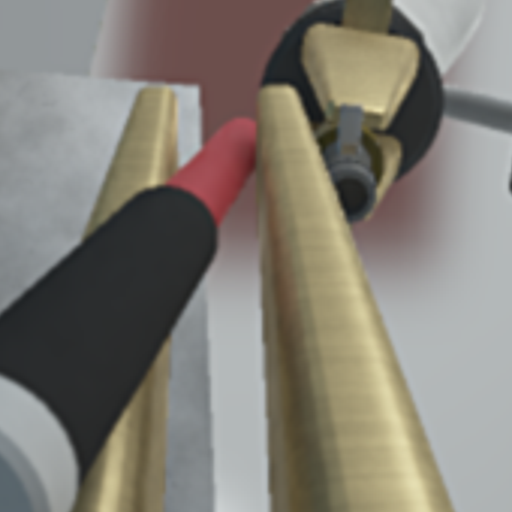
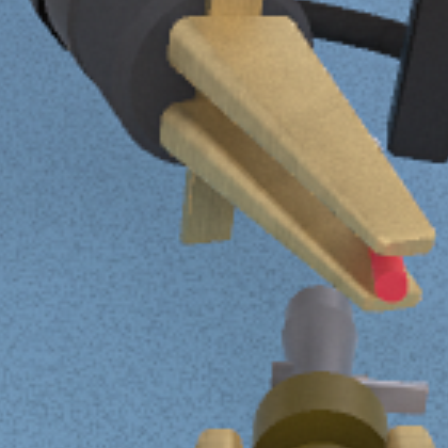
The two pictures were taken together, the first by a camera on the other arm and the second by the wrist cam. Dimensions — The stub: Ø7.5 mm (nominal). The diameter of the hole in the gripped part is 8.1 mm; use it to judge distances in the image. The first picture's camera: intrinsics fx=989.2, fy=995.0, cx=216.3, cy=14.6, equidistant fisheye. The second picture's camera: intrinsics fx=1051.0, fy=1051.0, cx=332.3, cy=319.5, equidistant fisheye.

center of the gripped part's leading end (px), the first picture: (348, 196)
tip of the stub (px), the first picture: (242, 142)
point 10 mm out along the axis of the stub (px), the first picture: (250, 132)
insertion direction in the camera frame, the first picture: [-0.15, 0.03, -0.99]
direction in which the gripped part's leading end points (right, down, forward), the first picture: [-0.11, 0.03, -0.99]
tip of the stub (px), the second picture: (391, 287)
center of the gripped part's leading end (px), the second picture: (319, 315)
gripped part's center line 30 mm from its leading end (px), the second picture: (320, 413)
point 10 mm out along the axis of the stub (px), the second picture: (395, 306)
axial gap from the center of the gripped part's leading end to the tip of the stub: 52.3 mm
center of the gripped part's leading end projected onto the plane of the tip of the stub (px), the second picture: (315, 210)
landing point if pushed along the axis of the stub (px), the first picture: (340, 270)

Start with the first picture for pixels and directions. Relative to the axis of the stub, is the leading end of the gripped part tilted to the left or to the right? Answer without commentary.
right

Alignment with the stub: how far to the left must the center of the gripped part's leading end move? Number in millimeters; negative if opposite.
+15.2

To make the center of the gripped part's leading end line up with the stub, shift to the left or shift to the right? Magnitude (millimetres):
left, 15.2 mm

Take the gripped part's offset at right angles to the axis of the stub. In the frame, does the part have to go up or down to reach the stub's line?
It has to go up in the frame.
